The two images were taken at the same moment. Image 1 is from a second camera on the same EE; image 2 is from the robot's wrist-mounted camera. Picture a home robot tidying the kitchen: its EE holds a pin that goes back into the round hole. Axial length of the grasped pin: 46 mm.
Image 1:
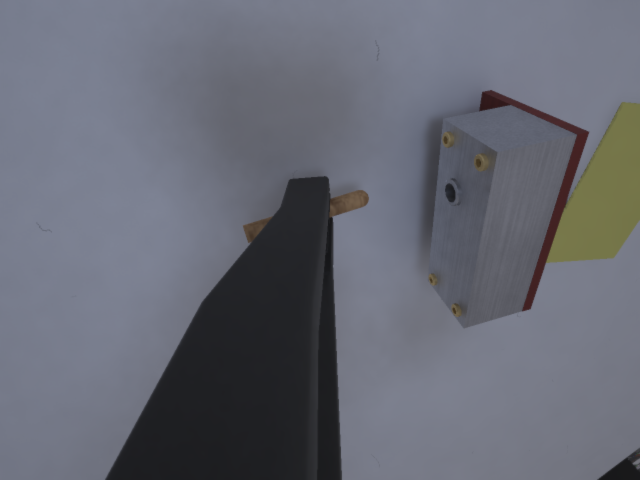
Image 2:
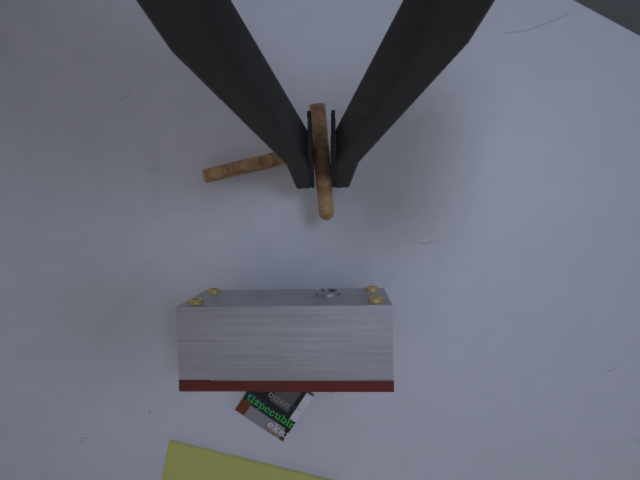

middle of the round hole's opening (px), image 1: (450, 192)
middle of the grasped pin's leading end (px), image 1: (368, 196)
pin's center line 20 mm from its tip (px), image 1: (316, 212)
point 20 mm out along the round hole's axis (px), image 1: (398, 205)
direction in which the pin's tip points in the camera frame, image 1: [0.94, -0.30, 0.16]
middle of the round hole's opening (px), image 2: (328, 290)
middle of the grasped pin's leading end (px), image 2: (327, 220)
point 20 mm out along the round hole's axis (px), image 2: (326, 239)
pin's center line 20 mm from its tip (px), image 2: (322, 171)
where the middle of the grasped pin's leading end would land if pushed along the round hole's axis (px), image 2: (328, 285)
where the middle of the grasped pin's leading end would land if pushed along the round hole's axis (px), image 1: (436, 180)
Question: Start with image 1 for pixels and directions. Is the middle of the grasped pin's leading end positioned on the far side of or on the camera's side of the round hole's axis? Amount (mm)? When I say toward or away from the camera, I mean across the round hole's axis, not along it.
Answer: 9 mm to the far side
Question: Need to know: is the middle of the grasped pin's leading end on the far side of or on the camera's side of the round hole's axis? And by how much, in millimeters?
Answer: 9 mm to the far side
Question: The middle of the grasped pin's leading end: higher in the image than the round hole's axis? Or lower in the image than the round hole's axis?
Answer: higher
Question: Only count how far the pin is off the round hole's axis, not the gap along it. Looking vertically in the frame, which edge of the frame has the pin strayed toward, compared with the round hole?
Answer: The top edge
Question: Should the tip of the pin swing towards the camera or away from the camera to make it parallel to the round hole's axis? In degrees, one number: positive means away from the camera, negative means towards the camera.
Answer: 0
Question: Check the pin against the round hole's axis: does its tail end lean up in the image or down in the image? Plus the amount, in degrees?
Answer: 4 degrees down
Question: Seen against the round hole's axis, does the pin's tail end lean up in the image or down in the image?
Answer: down
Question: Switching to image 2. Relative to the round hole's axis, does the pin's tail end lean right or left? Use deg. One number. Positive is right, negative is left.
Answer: -3
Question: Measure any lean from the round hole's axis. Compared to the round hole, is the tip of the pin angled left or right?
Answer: Right.
